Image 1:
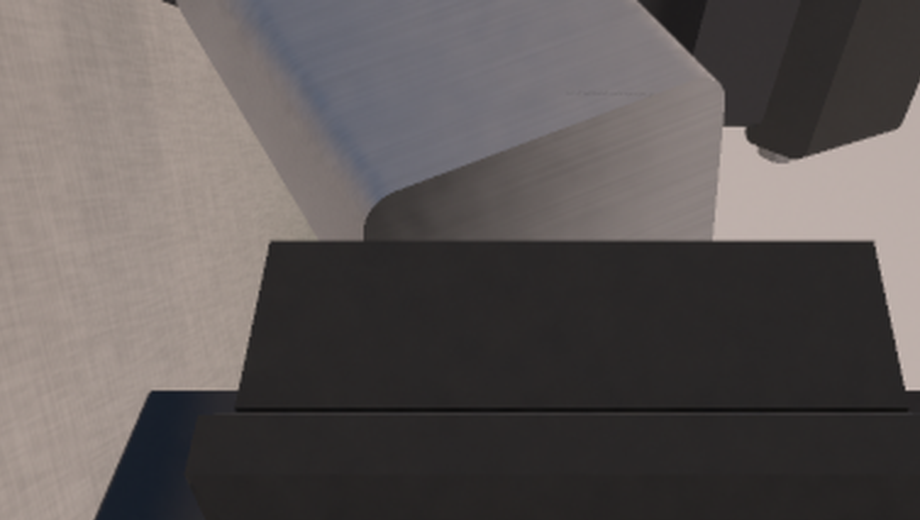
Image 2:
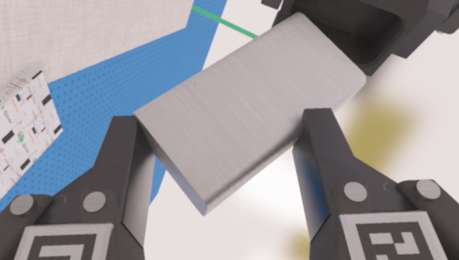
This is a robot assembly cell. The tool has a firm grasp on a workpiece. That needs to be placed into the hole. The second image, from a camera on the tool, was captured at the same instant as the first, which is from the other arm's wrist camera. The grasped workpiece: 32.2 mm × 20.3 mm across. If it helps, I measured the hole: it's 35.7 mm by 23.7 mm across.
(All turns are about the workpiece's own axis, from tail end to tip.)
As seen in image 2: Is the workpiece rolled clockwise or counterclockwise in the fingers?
Clockwise
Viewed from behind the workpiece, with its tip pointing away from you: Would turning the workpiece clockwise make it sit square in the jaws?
No
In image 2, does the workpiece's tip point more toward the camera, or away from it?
Away
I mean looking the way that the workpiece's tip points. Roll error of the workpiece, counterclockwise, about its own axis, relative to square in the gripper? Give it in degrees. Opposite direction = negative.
-12
